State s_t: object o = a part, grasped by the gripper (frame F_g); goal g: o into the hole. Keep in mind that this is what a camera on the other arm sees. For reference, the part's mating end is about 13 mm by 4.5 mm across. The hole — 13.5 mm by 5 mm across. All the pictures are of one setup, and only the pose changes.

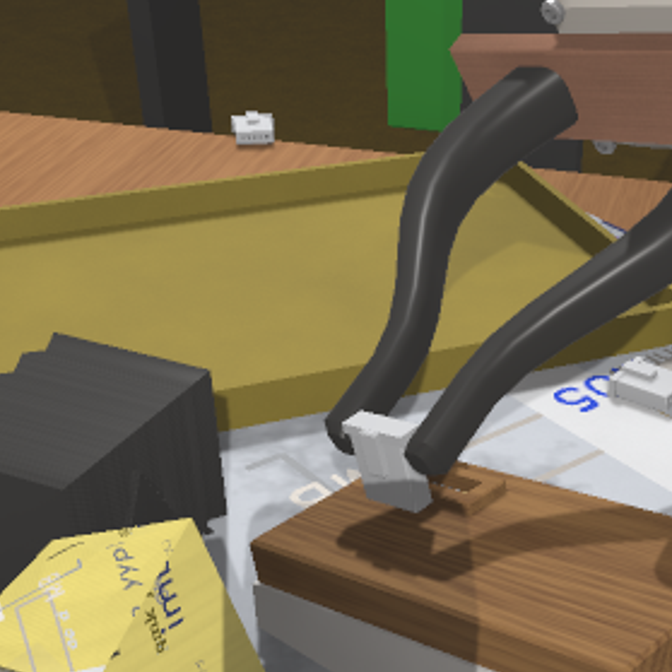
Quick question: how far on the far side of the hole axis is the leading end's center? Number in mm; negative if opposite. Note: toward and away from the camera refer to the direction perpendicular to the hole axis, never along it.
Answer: -9.0
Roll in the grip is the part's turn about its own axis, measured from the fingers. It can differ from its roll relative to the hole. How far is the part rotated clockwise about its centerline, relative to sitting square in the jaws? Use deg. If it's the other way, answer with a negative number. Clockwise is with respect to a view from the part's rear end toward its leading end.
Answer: 0
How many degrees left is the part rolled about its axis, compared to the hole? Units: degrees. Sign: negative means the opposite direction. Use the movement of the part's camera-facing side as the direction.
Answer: 0
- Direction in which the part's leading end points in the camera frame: [0.18, 0.79, 0.59]

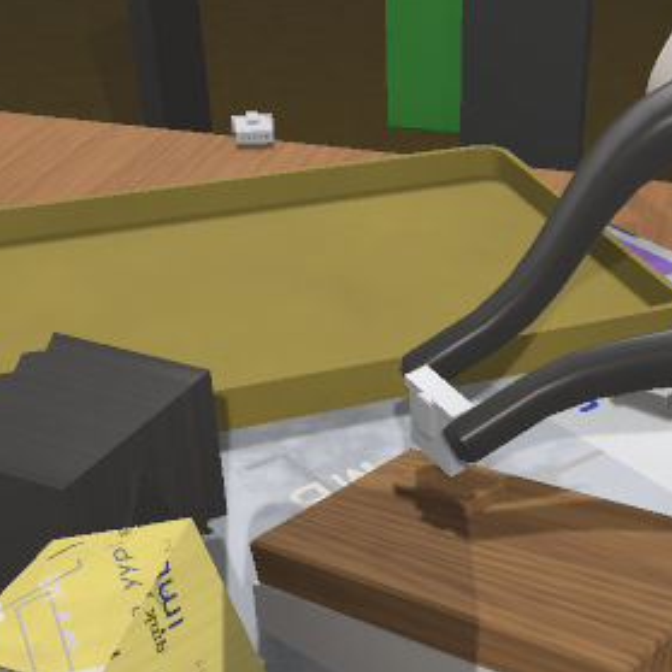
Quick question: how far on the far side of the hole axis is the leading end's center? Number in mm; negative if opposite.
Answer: 5.8
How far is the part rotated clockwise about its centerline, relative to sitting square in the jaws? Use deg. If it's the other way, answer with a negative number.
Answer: -12
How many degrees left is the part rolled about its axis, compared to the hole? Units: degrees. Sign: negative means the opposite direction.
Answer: 12
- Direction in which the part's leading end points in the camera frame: [-0.02, 0.62, 0.78]

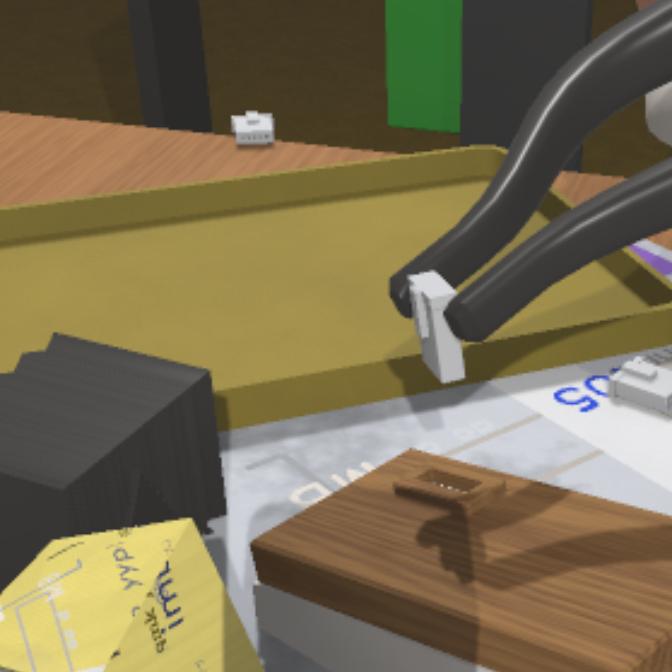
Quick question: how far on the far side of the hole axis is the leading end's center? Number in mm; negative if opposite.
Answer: 0.2
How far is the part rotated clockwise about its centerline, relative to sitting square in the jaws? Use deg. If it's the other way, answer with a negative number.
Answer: 16
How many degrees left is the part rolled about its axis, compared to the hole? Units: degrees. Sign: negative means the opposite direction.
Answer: 32
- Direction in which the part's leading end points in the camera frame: [0.12, 0.83, 0.54]

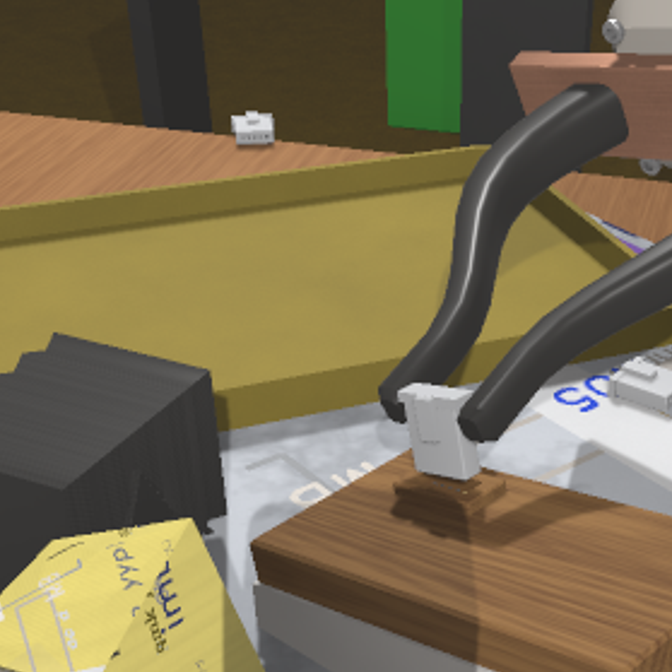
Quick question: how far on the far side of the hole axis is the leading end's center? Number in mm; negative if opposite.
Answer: -1.7
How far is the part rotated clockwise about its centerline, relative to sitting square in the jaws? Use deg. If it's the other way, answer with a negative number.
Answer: 0
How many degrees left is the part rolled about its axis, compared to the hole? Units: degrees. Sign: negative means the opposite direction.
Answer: 0
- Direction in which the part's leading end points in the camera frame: [0.14, 0.86, 0.48]

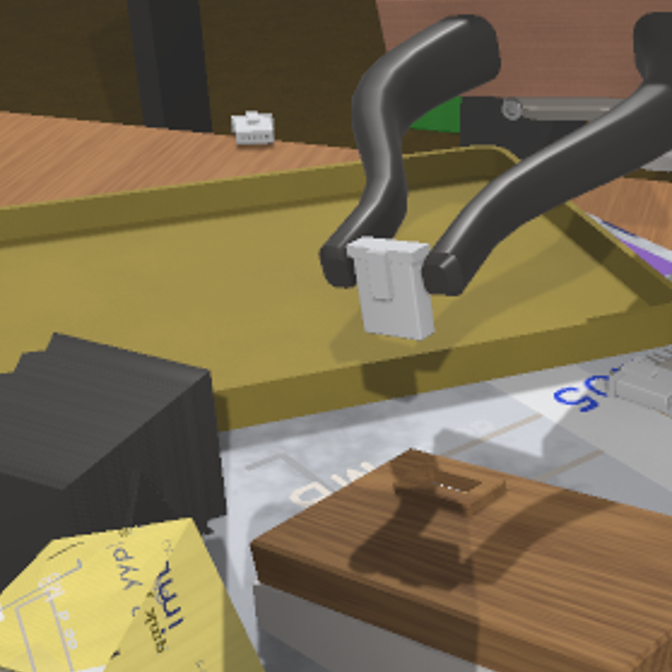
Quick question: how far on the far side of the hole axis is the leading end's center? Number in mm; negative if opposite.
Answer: 2.8
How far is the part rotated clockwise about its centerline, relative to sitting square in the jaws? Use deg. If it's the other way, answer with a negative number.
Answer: 11
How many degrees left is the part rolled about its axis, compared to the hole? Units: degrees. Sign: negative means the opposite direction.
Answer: -6
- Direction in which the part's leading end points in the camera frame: [0.10, 0.83, 0.55]

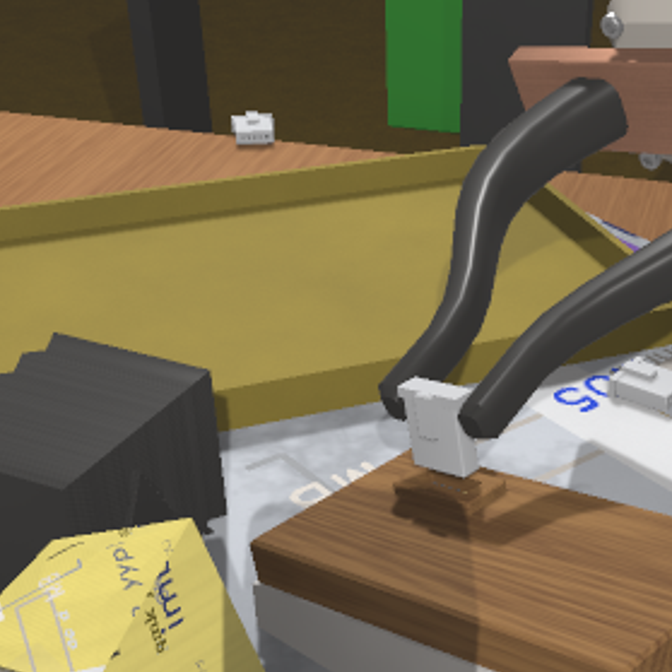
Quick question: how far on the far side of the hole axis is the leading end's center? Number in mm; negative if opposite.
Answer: 0.0
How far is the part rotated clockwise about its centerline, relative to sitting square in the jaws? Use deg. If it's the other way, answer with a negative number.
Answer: 0
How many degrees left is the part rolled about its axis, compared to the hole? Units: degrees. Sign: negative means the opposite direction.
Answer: 0
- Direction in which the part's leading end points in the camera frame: [0.12, 0.83, 0.54]

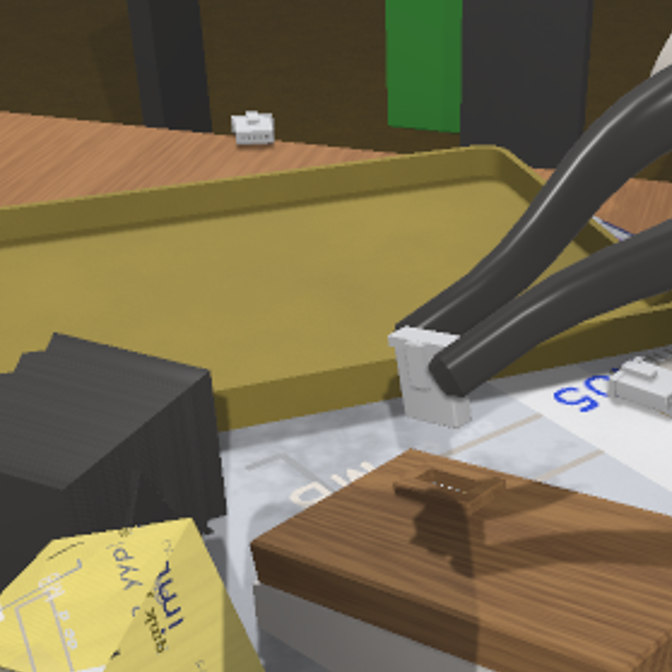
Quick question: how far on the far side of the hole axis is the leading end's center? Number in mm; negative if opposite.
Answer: -0.1
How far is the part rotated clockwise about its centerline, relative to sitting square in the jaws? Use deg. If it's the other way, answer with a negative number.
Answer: -27
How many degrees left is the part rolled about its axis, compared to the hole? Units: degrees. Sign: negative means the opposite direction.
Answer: 0
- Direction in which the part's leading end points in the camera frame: [0.12, 0.83, 0.54]

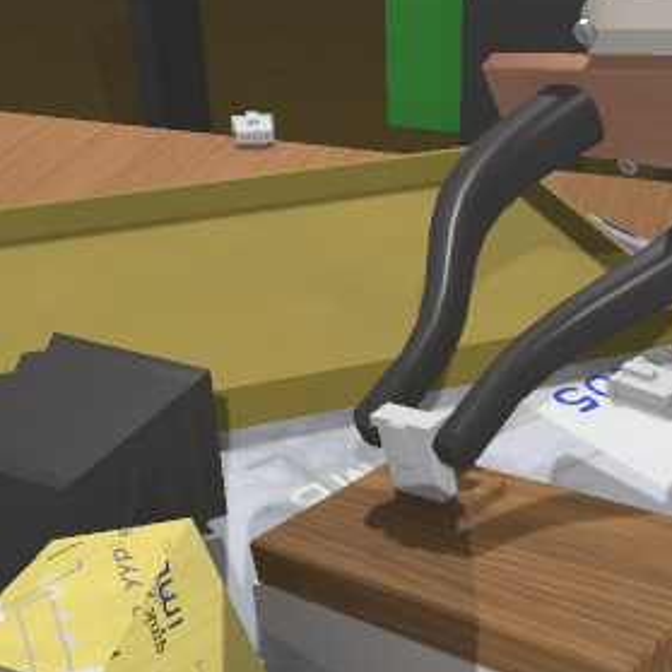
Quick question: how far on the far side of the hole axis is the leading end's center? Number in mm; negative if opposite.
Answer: -3.7
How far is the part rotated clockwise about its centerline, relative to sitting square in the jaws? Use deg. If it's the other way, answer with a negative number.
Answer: 0
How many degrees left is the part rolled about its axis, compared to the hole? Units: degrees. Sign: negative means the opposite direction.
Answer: 0
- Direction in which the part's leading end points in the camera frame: [0.18, 0.78, 0.60]
